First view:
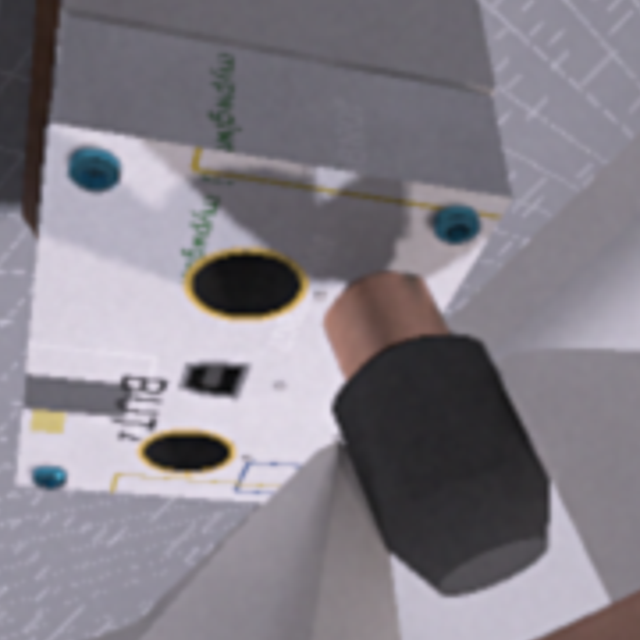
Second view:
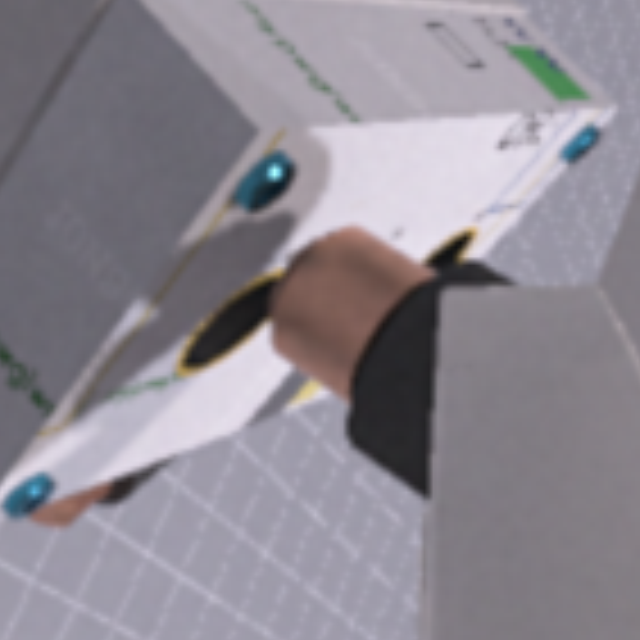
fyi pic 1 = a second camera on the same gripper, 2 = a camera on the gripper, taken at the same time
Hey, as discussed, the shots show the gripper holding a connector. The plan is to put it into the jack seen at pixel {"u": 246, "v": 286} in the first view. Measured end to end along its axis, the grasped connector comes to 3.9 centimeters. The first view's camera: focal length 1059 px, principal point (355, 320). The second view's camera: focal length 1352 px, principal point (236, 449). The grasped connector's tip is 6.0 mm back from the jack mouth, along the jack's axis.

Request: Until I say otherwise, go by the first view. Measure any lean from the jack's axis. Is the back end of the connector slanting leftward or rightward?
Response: It slants rightward.
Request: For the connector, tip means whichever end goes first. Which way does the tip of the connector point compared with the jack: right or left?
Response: Left
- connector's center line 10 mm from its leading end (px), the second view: (384, 334)
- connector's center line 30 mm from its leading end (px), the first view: (462, 498)
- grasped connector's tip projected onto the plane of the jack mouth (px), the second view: (264, 237)
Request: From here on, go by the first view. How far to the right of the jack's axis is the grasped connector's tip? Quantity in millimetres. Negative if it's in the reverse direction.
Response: +16.3
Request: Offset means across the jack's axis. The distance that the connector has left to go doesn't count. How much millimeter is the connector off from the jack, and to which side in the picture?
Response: 16.3 mm to the right
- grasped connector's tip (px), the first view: (370, 295)
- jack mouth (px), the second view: (236, 322)
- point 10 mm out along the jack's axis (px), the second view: (295, 390)
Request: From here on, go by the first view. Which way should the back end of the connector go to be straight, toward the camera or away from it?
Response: Toward the camera, by 2°.
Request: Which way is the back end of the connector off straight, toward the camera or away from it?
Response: Away from the camera, by 2°.
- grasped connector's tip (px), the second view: (304, 281)
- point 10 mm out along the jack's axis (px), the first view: (246, 347)
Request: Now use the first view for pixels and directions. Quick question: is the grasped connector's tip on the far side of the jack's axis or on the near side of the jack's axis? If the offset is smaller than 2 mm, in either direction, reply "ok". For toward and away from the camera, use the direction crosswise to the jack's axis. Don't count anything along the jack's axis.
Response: near side
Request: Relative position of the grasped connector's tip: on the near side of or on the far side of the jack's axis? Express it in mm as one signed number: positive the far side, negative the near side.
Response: -4.8
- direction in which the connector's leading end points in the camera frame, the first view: [-0.34, -0.79, 0.51]
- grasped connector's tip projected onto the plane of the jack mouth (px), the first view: (367, 259)
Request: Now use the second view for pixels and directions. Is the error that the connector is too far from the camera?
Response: No
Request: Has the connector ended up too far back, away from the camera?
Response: No
